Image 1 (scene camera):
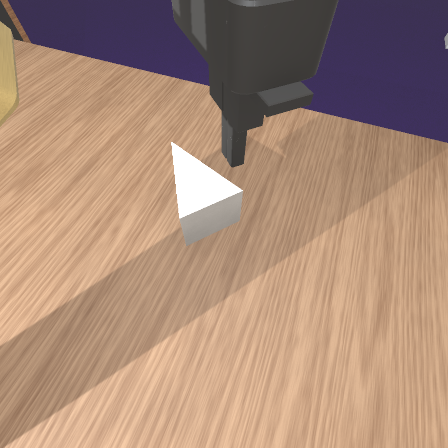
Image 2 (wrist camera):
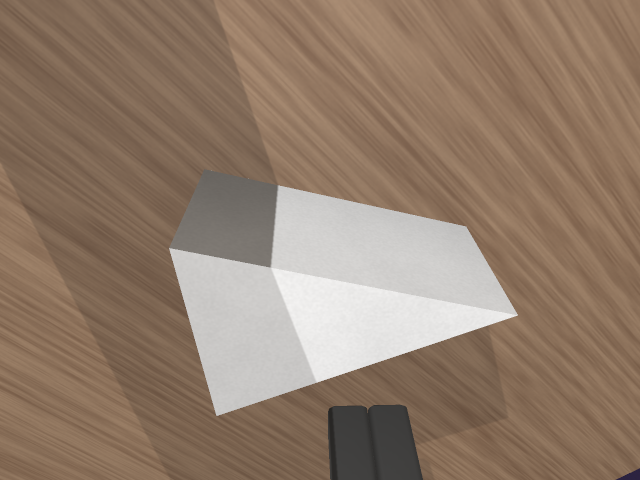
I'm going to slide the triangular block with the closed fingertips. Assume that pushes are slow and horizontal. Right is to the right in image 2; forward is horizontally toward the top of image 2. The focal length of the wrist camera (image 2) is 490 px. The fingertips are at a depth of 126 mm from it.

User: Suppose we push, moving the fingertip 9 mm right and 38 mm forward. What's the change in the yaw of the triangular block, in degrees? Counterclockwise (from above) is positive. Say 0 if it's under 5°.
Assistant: 29

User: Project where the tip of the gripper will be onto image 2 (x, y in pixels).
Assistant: (416, 296)

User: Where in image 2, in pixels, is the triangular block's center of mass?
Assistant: (302, 280)

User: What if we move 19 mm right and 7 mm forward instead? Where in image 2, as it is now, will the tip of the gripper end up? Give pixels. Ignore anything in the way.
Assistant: (442, 394)

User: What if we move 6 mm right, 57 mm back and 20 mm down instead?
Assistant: (368, 477)
